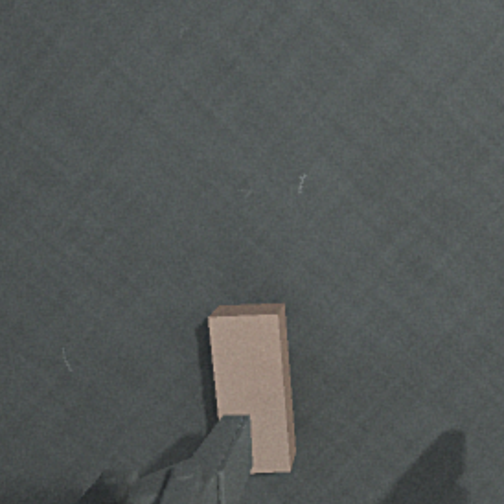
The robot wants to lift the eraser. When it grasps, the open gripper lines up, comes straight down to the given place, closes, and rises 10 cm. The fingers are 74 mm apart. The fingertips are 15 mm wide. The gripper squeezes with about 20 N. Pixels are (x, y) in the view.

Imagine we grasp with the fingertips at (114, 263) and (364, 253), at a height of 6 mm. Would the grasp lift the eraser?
No
